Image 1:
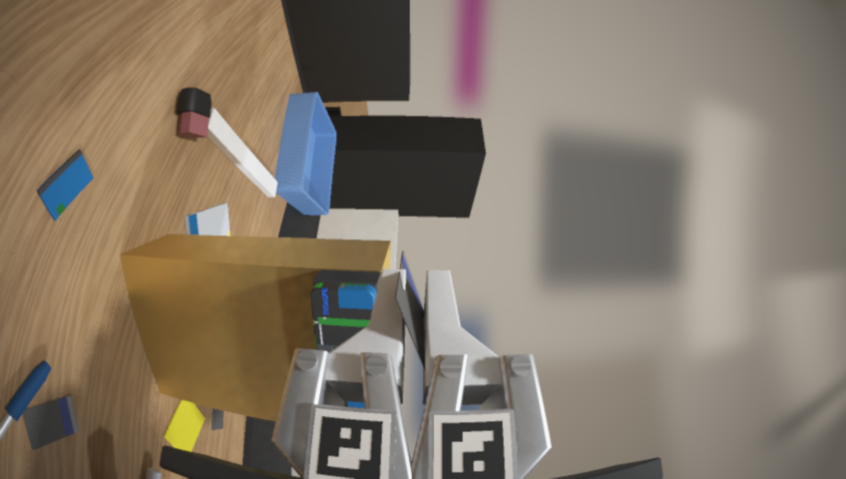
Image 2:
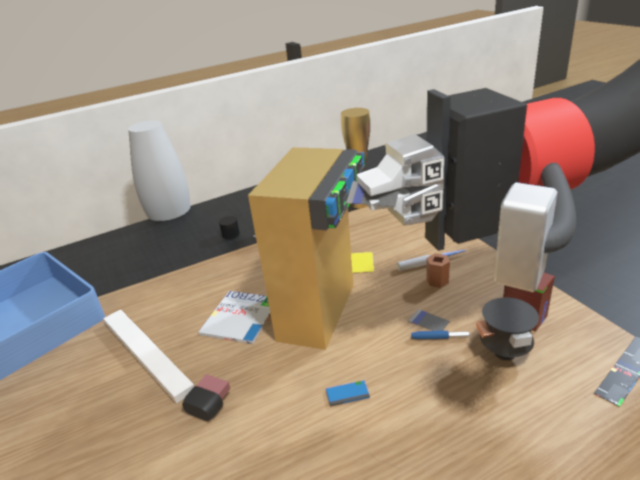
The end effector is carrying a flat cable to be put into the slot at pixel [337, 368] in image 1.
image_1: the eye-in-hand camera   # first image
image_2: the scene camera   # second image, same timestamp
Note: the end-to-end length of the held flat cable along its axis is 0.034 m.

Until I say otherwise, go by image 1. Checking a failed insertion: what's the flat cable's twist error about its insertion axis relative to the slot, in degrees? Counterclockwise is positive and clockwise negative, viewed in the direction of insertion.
20.1°

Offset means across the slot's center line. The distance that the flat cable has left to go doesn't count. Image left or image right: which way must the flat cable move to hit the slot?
Image left

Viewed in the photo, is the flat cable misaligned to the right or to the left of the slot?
Right

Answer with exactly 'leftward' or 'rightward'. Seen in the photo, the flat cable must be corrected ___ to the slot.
leftward

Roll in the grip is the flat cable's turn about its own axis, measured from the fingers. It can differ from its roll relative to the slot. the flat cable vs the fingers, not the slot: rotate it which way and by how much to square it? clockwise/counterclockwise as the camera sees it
clockwise, 20.1°

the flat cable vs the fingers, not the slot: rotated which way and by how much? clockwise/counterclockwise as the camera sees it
counterclockwise, 20.1°

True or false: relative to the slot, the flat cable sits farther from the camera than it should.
False
